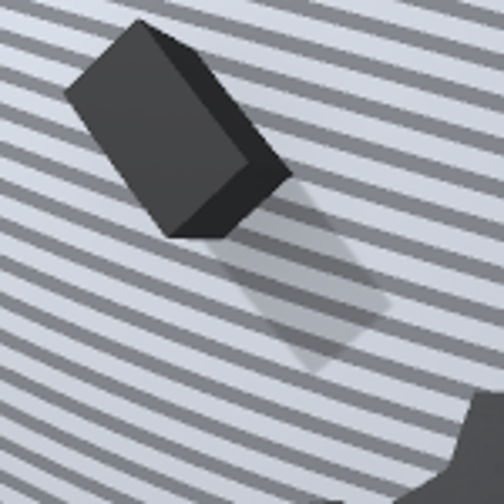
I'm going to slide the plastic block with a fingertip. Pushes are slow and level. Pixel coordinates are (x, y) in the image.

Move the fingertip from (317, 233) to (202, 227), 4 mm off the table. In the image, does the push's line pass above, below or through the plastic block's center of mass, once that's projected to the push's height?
Below it

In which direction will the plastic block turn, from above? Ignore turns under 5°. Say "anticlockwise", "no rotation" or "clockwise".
clockwise
